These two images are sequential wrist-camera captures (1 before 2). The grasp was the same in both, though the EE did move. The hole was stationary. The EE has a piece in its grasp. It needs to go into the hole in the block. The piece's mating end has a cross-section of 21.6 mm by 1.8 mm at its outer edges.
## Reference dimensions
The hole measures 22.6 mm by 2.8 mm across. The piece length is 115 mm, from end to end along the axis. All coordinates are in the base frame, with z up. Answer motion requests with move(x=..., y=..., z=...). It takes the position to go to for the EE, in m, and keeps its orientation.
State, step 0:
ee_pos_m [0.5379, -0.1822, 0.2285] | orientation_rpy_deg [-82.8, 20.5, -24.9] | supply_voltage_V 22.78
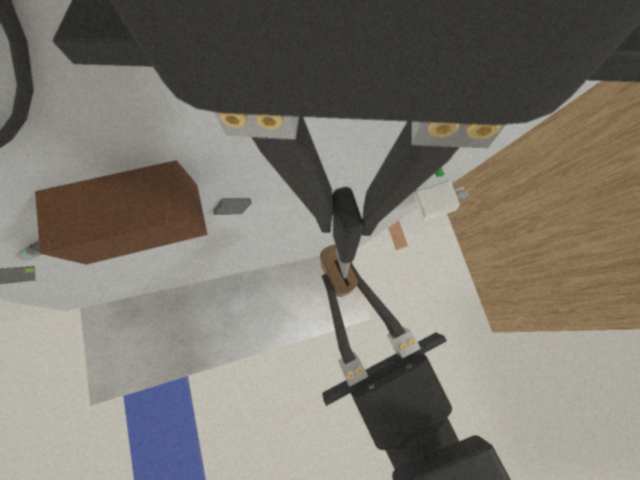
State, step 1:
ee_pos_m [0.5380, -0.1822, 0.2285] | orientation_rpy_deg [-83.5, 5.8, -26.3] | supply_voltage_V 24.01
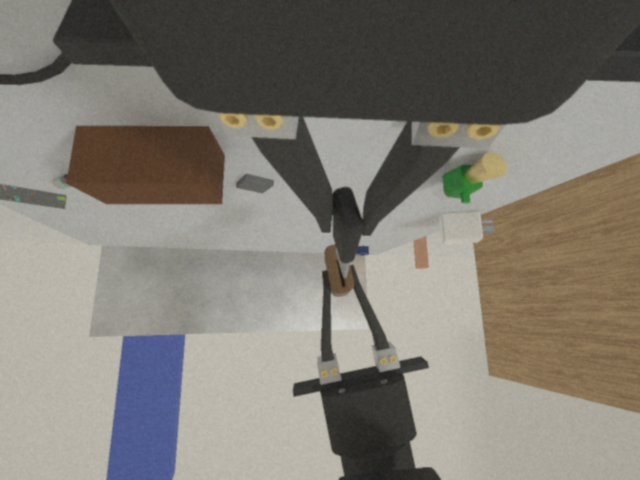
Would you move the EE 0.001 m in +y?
move(x=0.5380, y=-0.1812, z=0.2285)
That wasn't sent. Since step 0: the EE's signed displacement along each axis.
[0.0001, 0.0000, 0.0000]
